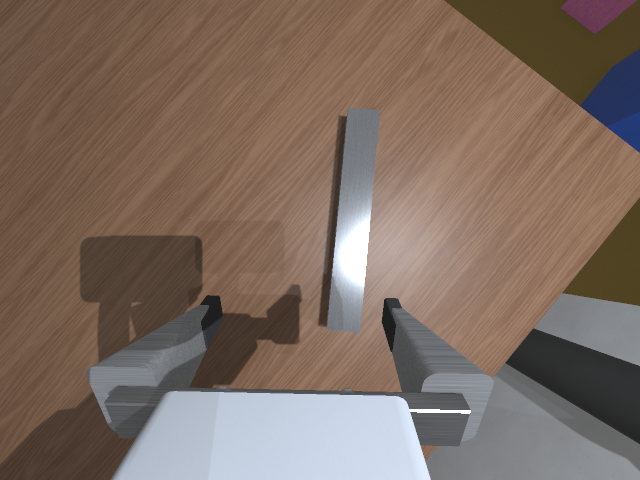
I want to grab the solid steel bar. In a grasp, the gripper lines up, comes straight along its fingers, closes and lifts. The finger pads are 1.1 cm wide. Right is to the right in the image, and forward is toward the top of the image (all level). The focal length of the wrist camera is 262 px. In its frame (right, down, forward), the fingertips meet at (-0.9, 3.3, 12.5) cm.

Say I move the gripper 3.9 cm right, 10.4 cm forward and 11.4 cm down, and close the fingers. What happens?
The fingers miss it, and close on air.
